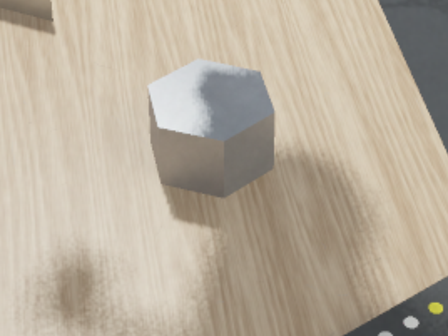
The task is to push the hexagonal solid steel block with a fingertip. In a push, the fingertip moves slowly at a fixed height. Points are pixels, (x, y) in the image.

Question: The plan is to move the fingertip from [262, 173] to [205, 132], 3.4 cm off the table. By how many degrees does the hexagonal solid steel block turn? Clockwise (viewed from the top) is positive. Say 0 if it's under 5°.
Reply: 22
